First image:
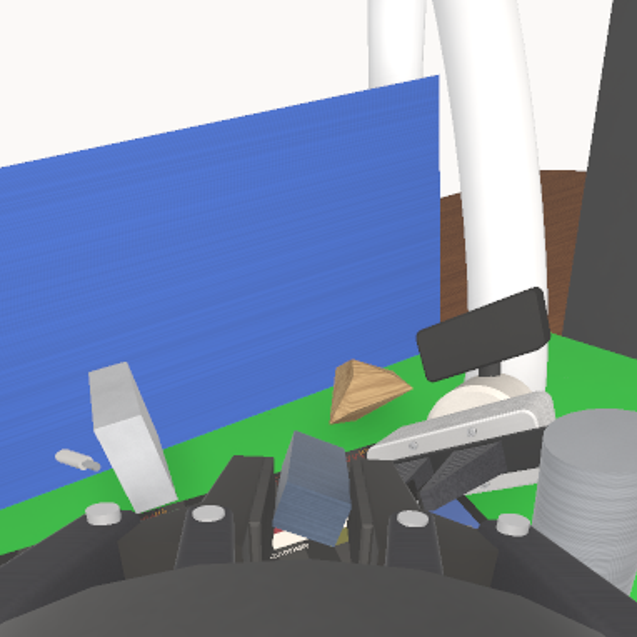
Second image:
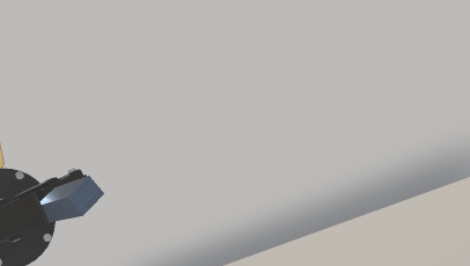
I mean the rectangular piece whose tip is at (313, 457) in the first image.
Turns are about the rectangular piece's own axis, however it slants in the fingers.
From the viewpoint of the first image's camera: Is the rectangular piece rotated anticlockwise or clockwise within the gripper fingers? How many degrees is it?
18.8° clockwise
